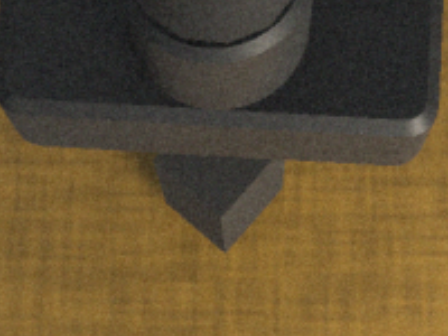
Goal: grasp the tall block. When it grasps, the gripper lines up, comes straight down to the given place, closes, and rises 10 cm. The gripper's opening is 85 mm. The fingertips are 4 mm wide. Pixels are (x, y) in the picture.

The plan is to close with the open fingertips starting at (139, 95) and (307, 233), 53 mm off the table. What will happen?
It's held firmly, and lifts cleanly.
